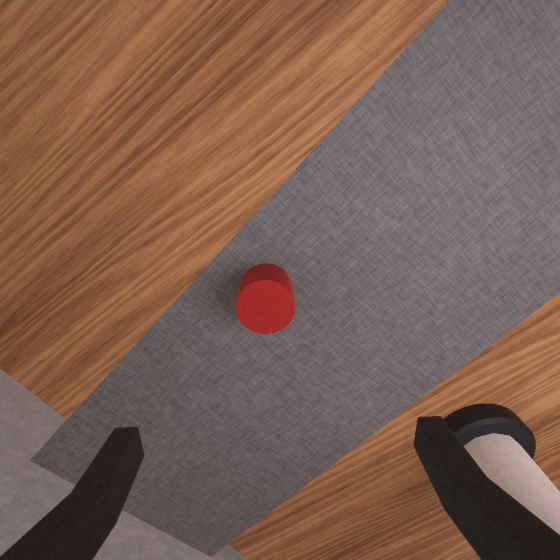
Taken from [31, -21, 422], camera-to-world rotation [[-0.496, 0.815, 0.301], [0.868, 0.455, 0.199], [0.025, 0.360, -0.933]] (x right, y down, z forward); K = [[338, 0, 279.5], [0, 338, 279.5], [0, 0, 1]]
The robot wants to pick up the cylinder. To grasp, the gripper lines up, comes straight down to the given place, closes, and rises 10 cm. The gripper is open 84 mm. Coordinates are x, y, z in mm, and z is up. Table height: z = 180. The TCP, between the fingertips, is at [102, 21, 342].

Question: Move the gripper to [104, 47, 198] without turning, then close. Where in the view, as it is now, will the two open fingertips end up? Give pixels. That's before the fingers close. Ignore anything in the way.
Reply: [246, 294] and [362, 291]

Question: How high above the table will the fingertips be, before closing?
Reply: 18 mm

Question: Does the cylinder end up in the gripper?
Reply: No.

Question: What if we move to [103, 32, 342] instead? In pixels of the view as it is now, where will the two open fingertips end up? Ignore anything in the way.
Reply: [171, 457] and [438, 447]

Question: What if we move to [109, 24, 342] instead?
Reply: [139, 461] and [406, 451]
